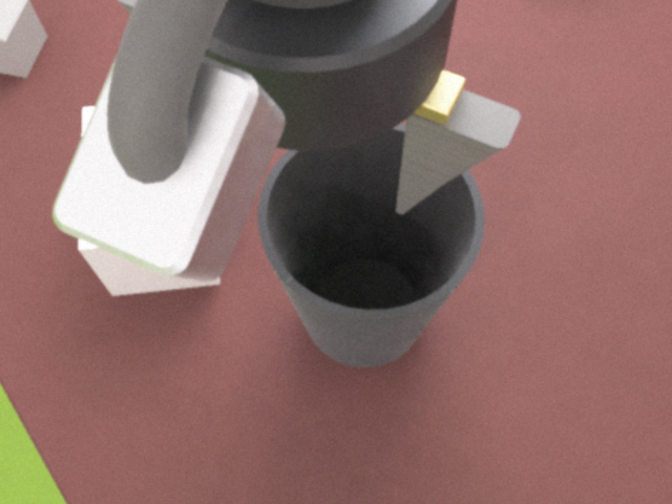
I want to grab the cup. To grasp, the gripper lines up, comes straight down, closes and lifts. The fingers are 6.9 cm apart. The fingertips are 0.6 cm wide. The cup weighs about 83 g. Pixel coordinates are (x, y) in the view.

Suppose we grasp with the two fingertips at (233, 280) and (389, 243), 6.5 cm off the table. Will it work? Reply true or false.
true
